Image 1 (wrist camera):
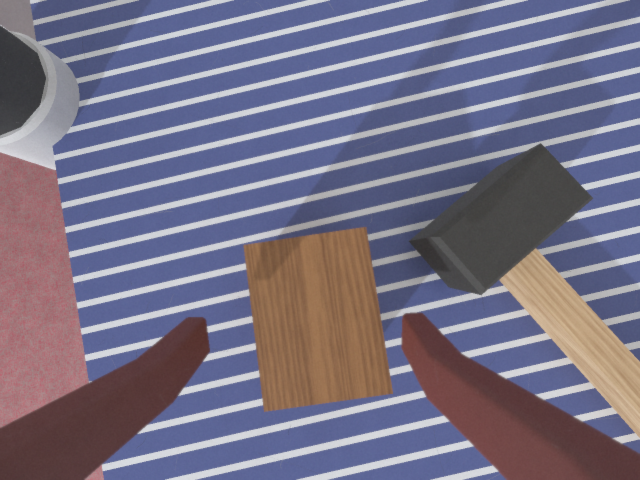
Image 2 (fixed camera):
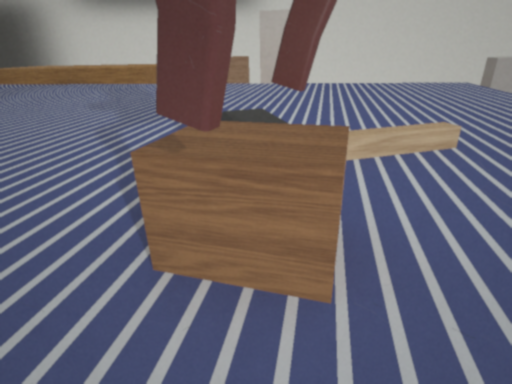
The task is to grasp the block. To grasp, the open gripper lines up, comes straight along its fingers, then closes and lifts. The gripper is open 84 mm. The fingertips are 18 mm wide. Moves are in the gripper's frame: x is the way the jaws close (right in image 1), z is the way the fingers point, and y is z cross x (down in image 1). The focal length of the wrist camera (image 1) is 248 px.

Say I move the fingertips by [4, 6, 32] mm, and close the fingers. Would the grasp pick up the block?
Yes.

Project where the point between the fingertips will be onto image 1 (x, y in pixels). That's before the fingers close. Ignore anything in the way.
[315, 312]

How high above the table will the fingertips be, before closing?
45 mm

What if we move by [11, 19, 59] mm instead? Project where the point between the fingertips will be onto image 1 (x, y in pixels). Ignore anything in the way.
[328, 310]

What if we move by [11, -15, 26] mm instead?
[327, 279]

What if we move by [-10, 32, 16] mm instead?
[290, 372]

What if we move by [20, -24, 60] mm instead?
[339, 247]

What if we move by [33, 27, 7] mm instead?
[375, 375]

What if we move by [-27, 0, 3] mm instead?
[243, 331]

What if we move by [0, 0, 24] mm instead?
[307, 308]
